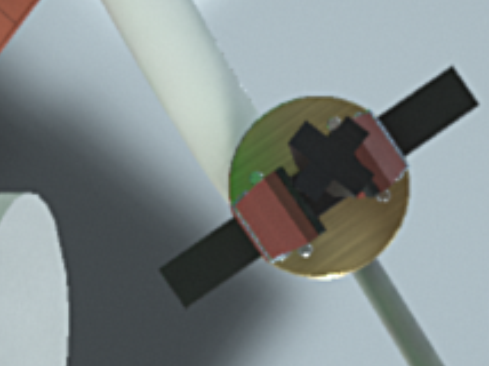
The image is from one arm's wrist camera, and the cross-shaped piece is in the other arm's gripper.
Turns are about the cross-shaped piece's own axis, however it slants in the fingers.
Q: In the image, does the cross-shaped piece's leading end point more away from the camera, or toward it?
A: Toward

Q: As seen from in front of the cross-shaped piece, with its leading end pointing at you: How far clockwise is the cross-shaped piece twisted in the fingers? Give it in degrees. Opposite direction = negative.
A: -17

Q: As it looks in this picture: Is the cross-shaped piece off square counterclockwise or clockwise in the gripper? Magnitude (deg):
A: Counterclockwise, 17°
